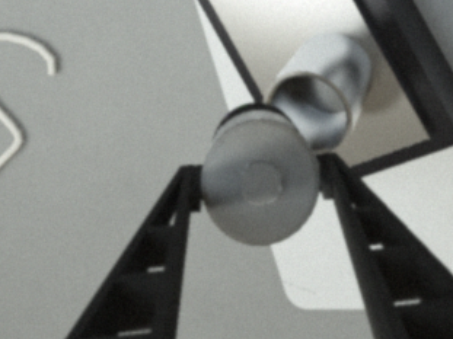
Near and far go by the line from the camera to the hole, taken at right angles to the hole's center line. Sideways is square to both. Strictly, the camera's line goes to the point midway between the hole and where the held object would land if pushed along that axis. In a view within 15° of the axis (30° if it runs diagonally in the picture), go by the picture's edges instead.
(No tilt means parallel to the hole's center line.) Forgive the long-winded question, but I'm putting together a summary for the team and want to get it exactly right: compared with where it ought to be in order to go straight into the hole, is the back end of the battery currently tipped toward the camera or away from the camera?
Toward
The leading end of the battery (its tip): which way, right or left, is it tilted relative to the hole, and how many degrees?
Left, 7°
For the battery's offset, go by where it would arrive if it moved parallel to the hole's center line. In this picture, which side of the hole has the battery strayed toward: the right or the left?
It has strayed toward the left.
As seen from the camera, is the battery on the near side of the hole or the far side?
near
